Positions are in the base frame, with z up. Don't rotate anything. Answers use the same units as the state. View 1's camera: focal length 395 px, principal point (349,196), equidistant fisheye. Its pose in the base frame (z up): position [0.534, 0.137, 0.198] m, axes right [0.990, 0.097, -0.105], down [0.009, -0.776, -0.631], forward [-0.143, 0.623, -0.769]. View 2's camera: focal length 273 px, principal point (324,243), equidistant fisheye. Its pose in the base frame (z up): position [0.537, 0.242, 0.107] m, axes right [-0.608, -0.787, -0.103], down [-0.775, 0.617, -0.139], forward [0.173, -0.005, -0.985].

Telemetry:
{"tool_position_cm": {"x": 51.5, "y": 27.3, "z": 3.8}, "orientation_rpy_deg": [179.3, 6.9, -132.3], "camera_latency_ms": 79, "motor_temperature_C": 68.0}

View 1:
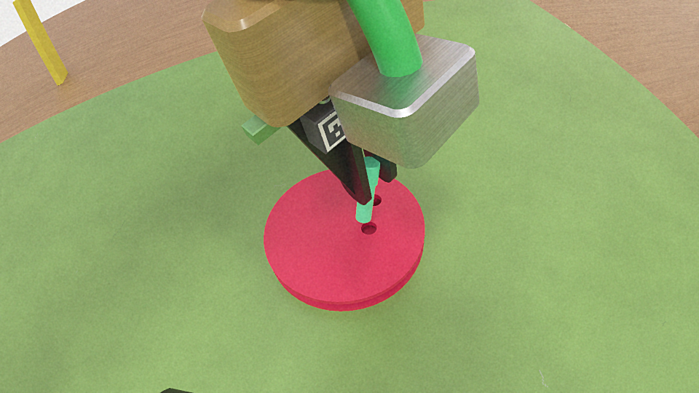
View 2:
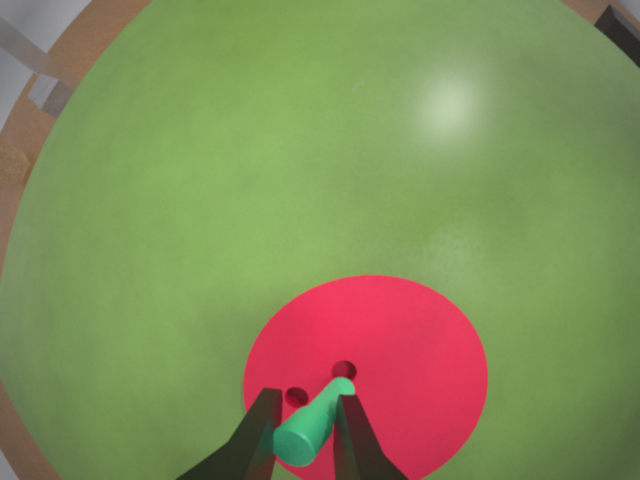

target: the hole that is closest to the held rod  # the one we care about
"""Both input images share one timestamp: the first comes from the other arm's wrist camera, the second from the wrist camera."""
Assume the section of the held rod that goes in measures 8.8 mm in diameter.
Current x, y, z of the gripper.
{"x": 51.5, "y": 27.3, "z": 3.8}
